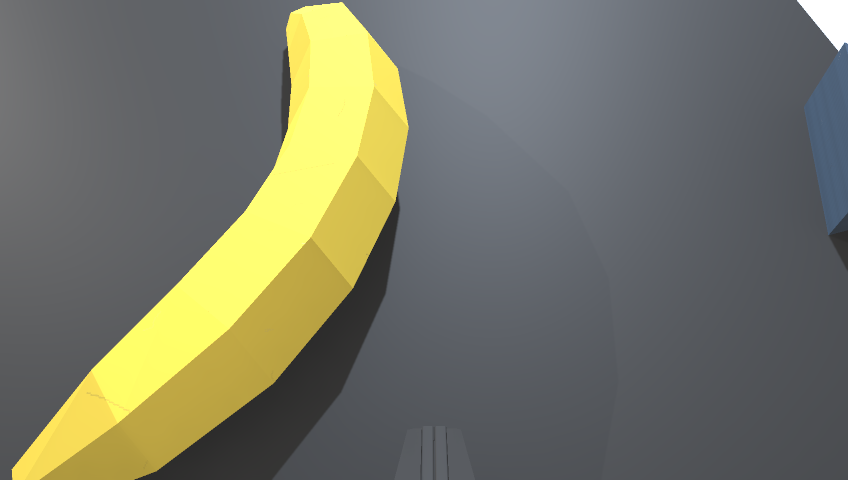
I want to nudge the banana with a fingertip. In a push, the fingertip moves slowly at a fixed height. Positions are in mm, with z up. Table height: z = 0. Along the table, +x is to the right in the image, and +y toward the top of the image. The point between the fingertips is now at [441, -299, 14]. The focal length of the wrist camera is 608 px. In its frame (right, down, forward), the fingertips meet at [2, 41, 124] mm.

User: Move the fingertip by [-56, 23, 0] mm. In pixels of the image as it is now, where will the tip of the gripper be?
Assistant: [188, 341]

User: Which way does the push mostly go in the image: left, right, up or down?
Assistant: left

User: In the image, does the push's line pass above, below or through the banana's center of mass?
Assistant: Below it

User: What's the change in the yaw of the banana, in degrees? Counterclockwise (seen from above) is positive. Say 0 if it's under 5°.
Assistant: -17

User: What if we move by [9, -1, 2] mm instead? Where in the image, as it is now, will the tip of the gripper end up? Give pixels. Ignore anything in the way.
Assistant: [479, 440]

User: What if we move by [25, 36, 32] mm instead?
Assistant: [562, 204]

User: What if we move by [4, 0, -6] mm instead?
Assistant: [451, 452]

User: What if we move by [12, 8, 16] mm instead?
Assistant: [499, 373]

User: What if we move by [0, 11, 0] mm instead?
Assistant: [433, 391]

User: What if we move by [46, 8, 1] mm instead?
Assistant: [653, 402]
